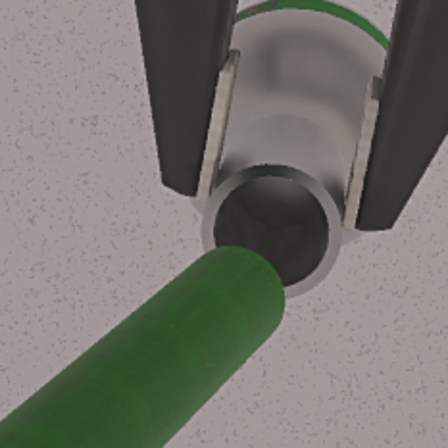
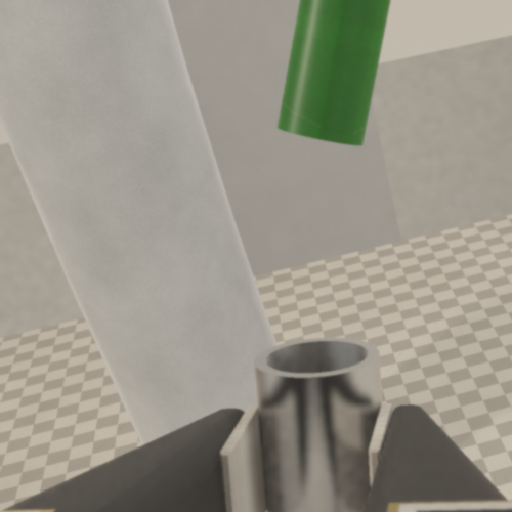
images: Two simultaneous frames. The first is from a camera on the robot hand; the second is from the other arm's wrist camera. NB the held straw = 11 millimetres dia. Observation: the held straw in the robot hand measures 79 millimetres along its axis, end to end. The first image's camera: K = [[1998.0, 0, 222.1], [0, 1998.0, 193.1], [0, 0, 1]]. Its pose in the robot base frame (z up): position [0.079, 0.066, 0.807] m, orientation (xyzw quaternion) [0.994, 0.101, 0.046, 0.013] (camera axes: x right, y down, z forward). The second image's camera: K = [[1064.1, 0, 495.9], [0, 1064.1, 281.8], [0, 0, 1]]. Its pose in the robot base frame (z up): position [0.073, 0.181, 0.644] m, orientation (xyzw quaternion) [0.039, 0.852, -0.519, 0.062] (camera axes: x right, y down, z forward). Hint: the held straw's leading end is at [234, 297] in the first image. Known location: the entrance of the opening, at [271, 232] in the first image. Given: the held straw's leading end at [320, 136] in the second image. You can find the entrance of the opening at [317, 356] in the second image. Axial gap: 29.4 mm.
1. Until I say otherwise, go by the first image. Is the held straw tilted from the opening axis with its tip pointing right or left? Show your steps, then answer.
Tip at [234, 297]
30 mm back along its center line: [130, 393]
If it were straight, that would be at [210, 389]
The difference has a component of 81.7 px left
At about 11.17 px/mm, that's 81.7 / 11.17 = 7.3 mm
Its back end leans asin(7.3 / 30) = 14° that way, so its tip points right
Answer: Right

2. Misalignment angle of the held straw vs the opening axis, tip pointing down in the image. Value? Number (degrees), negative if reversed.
-2

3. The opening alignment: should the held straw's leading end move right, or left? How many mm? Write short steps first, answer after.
Tip at [234, 297], opening at [271, 232]
Gap along the axis ≈ 29.4 mm
Pushed straight in, it lands at [252, 228]
Its miss has a component of 19.2 px left
Scale that way ≈ 8.49 px/mm
Offset = 19.2 / 8.49 = 2.3 mm
Answer: 2.3 mm right
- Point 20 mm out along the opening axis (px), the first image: [261, 277]
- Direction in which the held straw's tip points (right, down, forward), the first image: [0.32, -0.24, 0.92]
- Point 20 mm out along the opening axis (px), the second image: [307, 209]
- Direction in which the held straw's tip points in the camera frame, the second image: [-0.21, 0.96, 0.17]
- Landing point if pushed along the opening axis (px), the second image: [334, 356]

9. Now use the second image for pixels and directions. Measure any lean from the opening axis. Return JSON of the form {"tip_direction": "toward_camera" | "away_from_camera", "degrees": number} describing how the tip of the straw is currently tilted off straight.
{"tip_direction": "toward_camera", "degrees": 2}

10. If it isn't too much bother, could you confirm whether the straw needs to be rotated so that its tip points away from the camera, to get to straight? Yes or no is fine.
Yes
